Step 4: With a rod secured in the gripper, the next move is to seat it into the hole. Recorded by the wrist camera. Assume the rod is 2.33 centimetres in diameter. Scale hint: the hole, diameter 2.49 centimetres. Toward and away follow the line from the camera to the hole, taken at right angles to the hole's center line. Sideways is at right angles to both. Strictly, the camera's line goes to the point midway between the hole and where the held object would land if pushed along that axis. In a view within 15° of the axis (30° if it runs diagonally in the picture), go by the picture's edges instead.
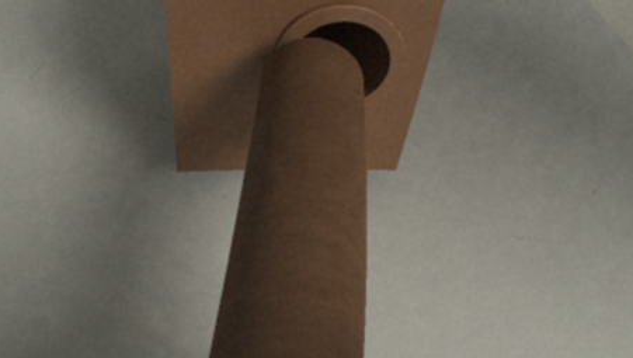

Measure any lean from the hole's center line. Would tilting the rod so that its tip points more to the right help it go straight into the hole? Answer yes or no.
no
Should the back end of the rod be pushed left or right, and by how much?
Right, 10.9°
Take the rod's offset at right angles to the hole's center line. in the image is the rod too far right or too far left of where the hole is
too far left
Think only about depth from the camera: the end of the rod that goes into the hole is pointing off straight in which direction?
Away from the camera
